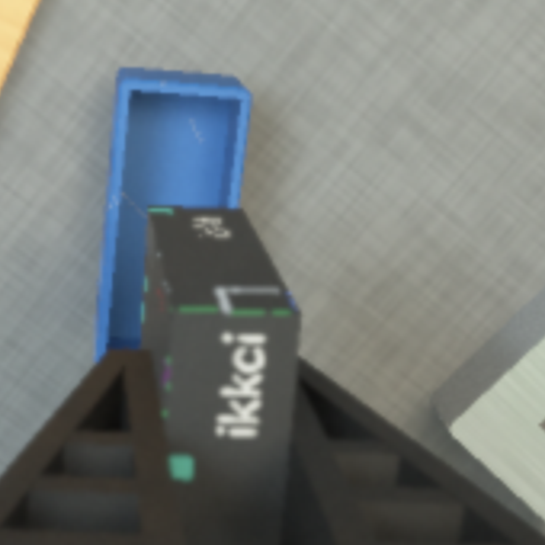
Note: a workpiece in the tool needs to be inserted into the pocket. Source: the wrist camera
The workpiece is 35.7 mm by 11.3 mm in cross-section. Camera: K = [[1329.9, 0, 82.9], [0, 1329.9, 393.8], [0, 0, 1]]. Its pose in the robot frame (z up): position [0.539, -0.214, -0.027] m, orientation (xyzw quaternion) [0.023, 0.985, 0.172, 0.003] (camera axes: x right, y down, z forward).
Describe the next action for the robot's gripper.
Twist the workpiece 2.5° clockwise, as seen from its tail end. Shift the workpiece 6.7 mm toward the top of the picture. Then guide it straight in.
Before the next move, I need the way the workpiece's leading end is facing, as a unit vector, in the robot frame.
[0.00, 0.00, -1.00]
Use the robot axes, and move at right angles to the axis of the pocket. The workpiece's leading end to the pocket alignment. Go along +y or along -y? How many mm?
-y, 6.7 mm
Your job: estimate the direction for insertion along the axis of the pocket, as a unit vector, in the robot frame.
[0.00, 0.00, -1.00]
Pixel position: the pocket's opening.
[171, 234]
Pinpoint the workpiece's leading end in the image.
[185, 349]
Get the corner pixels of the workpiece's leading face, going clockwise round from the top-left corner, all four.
[147, 204], [242, 208], [221, 483], [132, 480]
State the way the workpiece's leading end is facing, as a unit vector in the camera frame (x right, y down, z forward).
[0.00, -0.34, 0.94]
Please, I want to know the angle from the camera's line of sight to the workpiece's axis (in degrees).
18.4°
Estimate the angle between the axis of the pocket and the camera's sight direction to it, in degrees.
13.4°
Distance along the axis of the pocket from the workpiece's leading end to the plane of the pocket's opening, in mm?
Can't tell exactly from nearly end-on: probably 23 to 44 mm. A side view would help.
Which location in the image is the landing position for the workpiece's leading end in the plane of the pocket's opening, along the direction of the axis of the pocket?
[168, 278]
